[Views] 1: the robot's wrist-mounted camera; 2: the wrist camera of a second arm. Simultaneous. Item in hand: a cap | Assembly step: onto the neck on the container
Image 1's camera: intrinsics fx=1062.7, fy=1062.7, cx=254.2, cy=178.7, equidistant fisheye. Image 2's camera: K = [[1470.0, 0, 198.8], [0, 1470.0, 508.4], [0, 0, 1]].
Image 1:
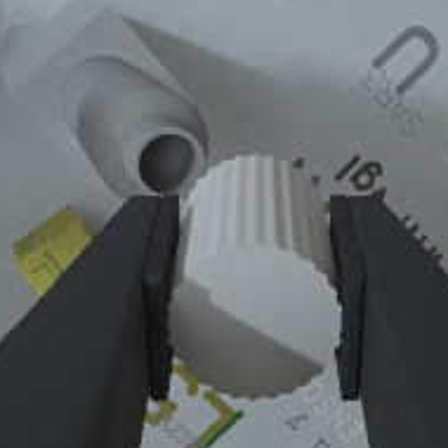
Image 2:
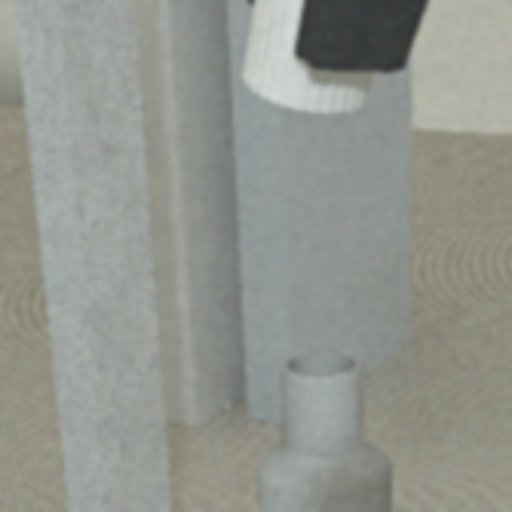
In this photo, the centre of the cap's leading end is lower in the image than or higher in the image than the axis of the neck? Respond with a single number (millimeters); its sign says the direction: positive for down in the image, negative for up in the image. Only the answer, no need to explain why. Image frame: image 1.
0

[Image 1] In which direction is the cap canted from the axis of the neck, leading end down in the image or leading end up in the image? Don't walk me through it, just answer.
Up

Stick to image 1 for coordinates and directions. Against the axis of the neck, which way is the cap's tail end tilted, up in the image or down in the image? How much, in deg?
Down, 8°

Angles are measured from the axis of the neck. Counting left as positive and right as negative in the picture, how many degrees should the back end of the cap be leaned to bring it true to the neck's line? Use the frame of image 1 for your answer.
-15°

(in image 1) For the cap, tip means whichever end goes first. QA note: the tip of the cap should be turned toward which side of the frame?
Left

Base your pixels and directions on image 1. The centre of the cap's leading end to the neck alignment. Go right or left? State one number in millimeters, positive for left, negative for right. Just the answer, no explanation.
3
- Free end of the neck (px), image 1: (169, 164)
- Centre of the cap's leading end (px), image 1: (254, 222)
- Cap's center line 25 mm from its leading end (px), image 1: (254, 315)
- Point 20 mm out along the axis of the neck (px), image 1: (196, 191)
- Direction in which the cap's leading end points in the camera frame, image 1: [0.00, -0.34, 0.94]
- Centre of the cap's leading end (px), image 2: (305, 86)
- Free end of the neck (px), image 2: (321, 364)
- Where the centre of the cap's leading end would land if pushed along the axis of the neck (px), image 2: (313, 357)
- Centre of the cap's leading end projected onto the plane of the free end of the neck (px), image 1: (189, 163)

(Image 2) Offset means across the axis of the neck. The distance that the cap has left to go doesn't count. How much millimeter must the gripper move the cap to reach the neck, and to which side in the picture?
1 mm to the right

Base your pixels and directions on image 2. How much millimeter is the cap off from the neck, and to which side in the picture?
1 mm to the left
